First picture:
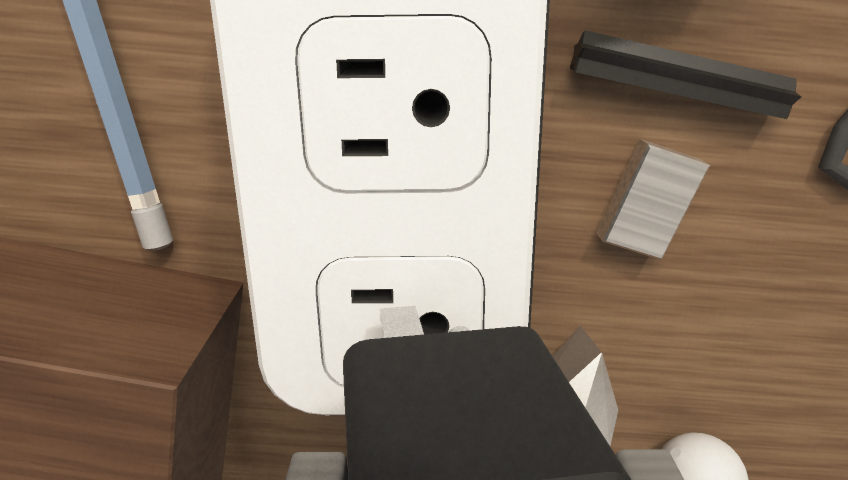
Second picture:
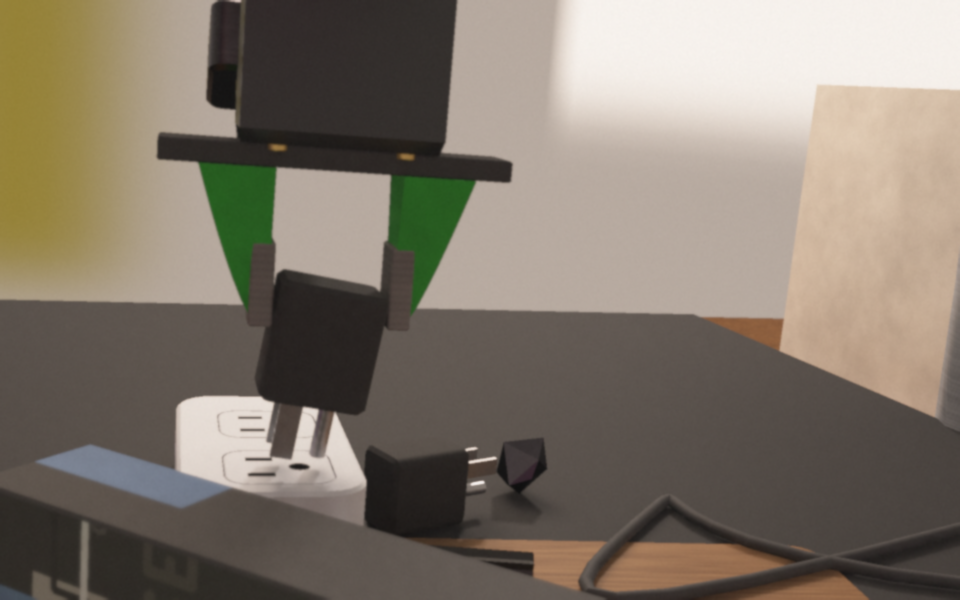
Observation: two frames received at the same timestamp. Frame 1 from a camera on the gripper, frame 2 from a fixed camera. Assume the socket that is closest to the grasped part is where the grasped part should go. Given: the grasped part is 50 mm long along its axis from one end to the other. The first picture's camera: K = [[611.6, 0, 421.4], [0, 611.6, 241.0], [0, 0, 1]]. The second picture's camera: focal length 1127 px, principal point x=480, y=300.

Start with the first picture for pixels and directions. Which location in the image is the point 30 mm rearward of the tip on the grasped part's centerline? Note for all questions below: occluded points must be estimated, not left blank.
x=460, y=451
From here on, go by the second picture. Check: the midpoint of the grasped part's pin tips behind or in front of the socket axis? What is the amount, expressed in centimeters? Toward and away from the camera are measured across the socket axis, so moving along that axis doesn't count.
Behind, 0.03 cm
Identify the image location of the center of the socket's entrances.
x=278, y=466
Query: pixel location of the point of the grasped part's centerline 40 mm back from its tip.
x=325, y=317
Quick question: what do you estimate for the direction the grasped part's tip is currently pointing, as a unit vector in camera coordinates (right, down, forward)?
[-0.23, 0.96, 0.13]
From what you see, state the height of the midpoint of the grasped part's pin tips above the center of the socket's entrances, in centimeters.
0.40 cm
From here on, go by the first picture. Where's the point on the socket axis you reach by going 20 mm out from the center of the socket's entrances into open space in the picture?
x=396, y=391
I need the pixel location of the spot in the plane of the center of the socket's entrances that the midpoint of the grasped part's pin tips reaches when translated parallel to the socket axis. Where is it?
x=426, y=327
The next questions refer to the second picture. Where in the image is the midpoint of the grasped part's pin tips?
x=296, y=453
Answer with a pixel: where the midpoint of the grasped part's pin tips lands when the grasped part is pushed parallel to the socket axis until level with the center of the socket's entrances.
x=295, y=466
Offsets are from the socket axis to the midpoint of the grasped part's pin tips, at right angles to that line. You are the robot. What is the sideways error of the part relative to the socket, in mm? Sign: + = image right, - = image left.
+4.7 mm
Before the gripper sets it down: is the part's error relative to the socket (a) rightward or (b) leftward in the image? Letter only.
a
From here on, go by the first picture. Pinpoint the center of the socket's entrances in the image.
x=401, y=326
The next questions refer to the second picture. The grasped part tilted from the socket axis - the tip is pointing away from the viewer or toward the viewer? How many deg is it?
Toward, 1°
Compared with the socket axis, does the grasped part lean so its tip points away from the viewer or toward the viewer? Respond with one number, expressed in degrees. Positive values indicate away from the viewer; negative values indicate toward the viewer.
-1
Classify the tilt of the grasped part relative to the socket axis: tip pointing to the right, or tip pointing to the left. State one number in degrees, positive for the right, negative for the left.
-9
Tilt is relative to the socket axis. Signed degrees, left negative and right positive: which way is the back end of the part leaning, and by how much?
+9°
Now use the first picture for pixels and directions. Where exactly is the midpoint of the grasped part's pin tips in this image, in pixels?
x=426, y=338
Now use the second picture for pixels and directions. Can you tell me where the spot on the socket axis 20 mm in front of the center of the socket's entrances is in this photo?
x=282, y=398
